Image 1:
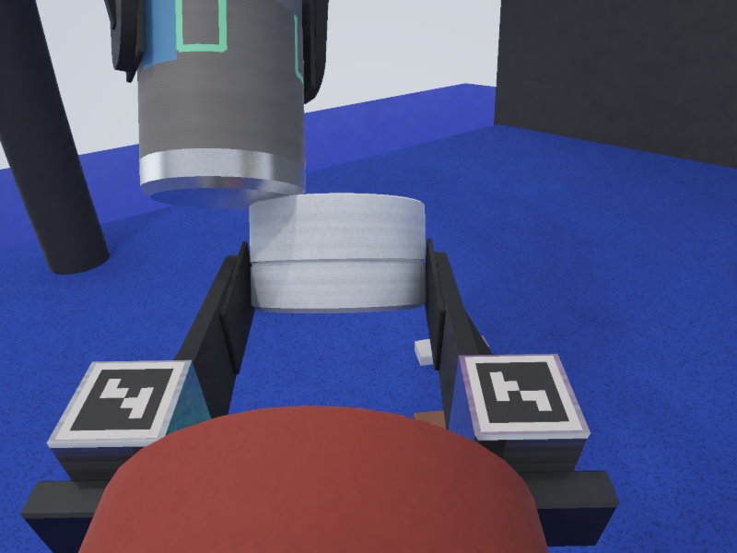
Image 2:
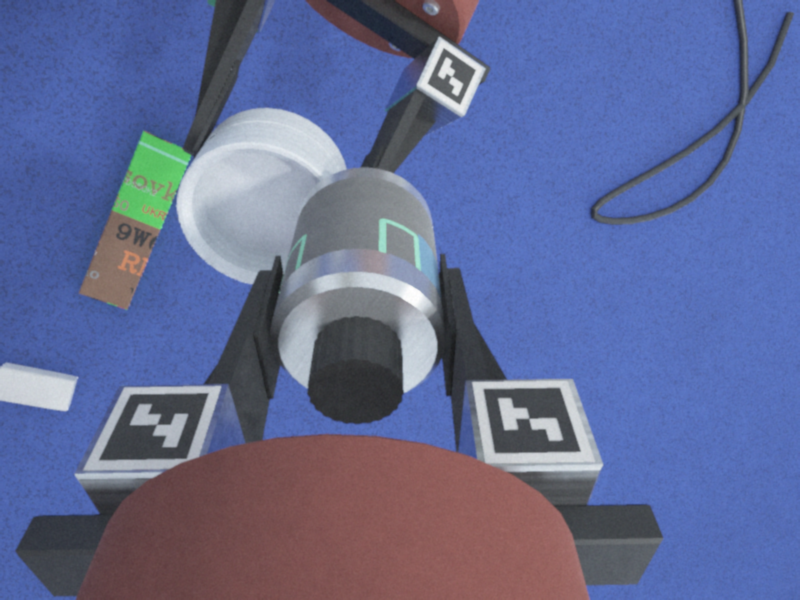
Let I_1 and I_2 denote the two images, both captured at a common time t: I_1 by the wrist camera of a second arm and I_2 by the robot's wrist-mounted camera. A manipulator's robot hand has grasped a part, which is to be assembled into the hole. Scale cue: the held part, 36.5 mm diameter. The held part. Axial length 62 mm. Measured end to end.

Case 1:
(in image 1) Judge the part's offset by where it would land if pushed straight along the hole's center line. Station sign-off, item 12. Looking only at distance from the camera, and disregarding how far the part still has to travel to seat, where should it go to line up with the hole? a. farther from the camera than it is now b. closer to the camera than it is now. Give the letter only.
a

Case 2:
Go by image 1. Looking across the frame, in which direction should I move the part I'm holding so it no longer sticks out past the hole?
To the right.

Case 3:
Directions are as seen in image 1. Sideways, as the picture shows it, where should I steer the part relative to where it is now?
Further right
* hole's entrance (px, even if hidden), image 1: (337, 206)
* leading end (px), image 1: (226, 200)
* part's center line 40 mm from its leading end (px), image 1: (222, 26)
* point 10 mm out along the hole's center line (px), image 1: (337, 168)
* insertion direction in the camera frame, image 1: [0.02, 1.00, 0.01]
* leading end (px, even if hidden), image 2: (365, 226)
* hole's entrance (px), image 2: (261, 221)
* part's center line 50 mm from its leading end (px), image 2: (358, 351)
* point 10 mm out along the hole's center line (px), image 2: (254, 241)
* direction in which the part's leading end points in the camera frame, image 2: [-0.02, -0.62, 0.78]
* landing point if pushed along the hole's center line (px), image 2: (365, 225)
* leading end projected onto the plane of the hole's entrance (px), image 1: (226, 200)
